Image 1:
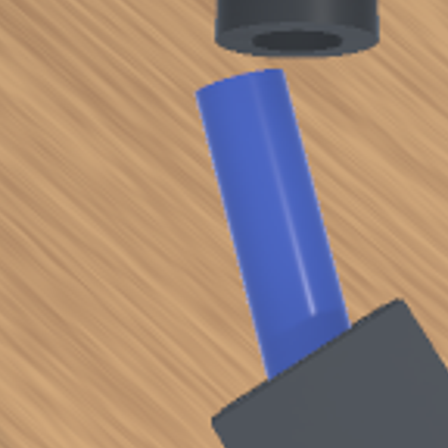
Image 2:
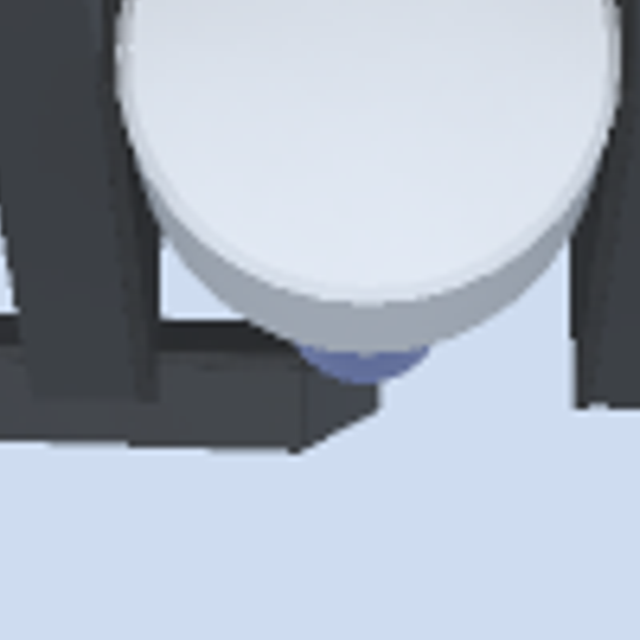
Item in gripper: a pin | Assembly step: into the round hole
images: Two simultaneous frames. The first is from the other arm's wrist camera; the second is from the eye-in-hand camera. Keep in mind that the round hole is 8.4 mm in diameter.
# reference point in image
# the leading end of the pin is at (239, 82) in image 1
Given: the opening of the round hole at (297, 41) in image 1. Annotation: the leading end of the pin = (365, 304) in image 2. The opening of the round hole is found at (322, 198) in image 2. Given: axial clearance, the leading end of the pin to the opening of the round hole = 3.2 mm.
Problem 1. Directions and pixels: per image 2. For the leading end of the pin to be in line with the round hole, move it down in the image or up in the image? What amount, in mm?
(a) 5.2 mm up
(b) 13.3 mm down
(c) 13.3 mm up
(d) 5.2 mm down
a
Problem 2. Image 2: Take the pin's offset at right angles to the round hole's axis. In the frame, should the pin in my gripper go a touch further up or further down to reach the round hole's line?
up
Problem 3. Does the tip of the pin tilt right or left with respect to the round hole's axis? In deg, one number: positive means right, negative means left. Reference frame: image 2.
-3
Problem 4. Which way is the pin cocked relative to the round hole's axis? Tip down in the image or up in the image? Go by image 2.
Down
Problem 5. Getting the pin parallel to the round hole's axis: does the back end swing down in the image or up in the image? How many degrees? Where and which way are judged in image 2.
Down, 15°
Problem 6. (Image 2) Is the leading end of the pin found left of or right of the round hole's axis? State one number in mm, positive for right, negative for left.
2.3
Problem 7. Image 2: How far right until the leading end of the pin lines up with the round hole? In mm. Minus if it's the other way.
-2.3
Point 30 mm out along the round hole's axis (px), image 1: (297, 391)
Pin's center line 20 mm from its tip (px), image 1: (296, 303)
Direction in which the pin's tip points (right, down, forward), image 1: [-0.26, -0.95, 0.17]
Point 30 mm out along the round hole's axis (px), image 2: (284, 240)
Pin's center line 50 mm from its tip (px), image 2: (368, 76)
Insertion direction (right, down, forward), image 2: [0.05, -0.15, 0.99]
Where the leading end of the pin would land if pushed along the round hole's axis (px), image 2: (367, 298)
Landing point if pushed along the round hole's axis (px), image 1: (239, 47)
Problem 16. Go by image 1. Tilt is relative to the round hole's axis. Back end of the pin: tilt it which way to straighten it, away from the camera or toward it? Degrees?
Toward the camera, 2°
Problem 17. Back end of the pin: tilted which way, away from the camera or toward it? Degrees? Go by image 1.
Away from the camera, 2°
